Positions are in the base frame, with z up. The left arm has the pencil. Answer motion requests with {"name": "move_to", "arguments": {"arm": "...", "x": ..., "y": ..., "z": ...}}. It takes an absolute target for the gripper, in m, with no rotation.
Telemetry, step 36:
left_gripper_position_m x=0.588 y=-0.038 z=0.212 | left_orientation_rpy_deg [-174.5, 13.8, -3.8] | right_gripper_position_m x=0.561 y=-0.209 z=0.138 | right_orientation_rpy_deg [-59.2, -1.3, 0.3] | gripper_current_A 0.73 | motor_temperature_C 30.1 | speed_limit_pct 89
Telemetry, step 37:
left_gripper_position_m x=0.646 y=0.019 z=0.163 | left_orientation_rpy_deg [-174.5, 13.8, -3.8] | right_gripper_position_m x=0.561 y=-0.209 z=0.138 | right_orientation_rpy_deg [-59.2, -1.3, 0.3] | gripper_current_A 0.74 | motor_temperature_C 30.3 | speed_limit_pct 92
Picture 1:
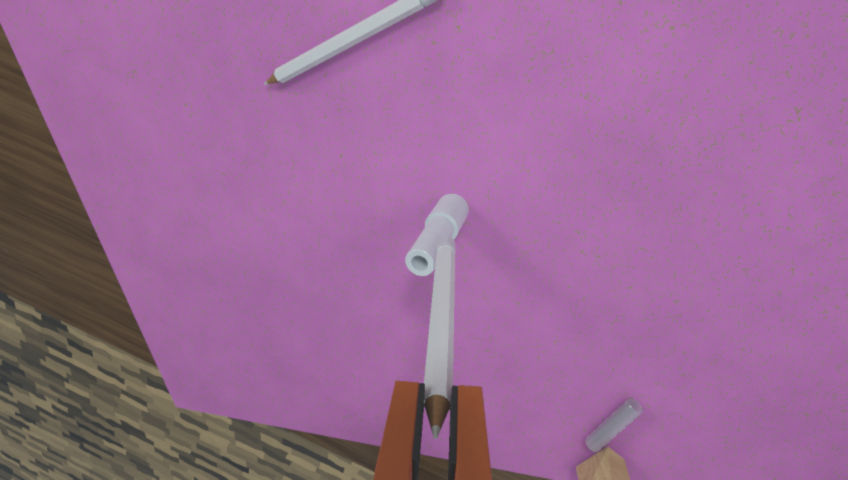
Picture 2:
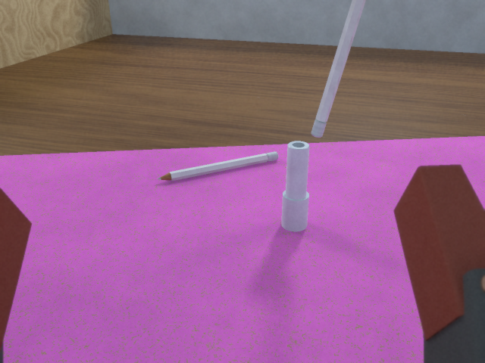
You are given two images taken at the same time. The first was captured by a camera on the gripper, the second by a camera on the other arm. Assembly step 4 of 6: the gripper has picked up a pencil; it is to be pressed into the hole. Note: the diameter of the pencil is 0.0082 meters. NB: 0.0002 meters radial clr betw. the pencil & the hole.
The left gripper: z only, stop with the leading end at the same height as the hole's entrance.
{"name": "move_to", "arguments": {"arm": "left", "x": 0.646, "y": 0.019, "z": 0.162}}

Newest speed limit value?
92%

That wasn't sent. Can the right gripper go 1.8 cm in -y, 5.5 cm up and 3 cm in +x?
{"name": "move_to", "arguments": {"arm": "right", "x": 0.591, "y": -0.227, "z": 0.193}}
